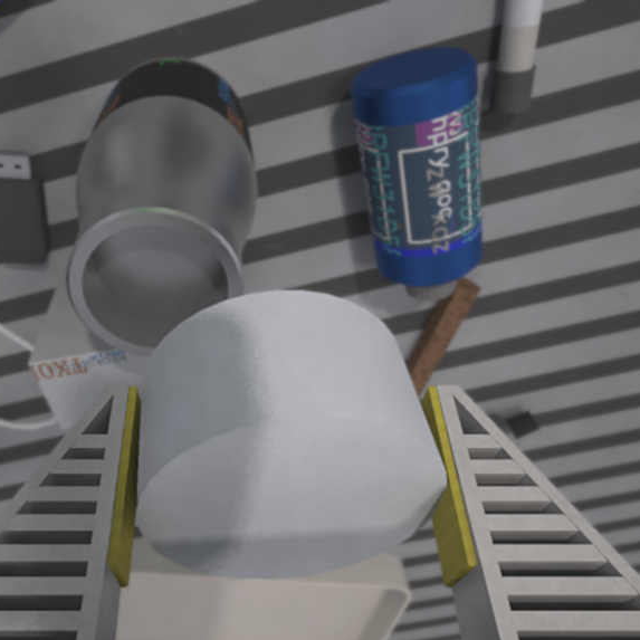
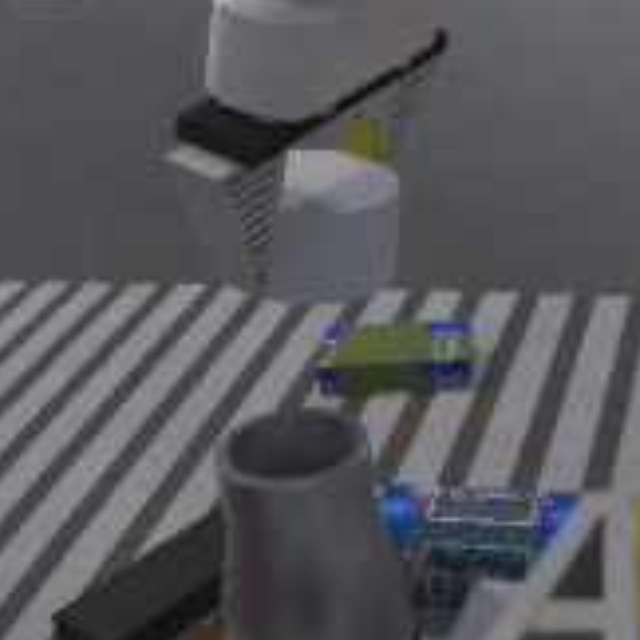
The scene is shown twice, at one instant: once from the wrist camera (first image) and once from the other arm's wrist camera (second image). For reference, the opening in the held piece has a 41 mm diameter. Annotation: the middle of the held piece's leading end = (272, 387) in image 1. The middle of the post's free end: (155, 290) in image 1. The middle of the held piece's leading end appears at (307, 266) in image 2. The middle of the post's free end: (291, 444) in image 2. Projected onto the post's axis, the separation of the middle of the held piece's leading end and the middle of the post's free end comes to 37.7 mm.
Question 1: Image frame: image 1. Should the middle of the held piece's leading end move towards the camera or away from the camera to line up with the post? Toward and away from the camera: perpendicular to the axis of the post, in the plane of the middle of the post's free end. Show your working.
Image 1: leading end at (272, 387), post at (155, 290)
Image 2: leading end at (307, 266), post at (291, 444)
Let g be the gap along the axis, d the offset away from image 1's camera, and s the offset to the right in image 1
s ≈ 22.4 mm
In image 1 it looks 13.6 mm out along the axis: 0.54 g + 0.83 d - 0.13 s = 13.6
In image 2 it looks 42.8 mm out along the axis: 0.87 g - 0.31 d + 0.38 s = 42.8
Solving: g = 37.7 mm, d = -4.7 mm
=> away

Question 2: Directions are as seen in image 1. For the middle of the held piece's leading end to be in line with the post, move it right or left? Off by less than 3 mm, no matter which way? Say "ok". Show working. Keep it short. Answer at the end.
Leading end at (272, 387), post at (155, 290)
Gap along the axis ≈ 37.7 mm
Pushed straight on, it lands at (257, 272)
Its miss has a component of 101.5 px right
Scale that way ≈ 4.54 px/mm
Offset = 101.5 / 4.54 = 22.4 mm
=> left

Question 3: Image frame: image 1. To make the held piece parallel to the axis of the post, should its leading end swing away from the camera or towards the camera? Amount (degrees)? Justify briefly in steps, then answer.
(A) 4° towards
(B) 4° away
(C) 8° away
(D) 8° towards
Leading end at (272, 387)
20 mm back along its center line: (289, 492)
If it were straight, that would be at (284, 481)
The difference has a component of 12.2 px away from the camera
At about 4.56 px/mm, that's 12.2 / 4.56 = 2.7 mm
Its tail end leans asin(2.7 / 20) = 8° that way, so its leading end points towards the camera
=> C

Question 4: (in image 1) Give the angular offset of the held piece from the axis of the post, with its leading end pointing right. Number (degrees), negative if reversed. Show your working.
Leading end at (272, 387)
20 mm back along its center line: (289, 492)
If it were straight, that would be at (284, 481)
The difference has a component of 6.6 px right
At about 6.9 px/mm, that's 6.6 / 6.9 = 1.0 mm
Its tail end leans asin(1.0 / 20) = 3° that way, so its leading end points left
=> -3
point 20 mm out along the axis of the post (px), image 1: (148, 345)
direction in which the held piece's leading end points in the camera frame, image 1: [-0.08, -0.70, 0.71]
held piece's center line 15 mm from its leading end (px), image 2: (309, 211)
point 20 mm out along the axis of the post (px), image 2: (280, 372)
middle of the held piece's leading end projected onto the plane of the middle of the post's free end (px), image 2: (324, 400)

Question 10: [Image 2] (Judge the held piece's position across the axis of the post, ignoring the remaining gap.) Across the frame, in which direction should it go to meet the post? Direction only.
left
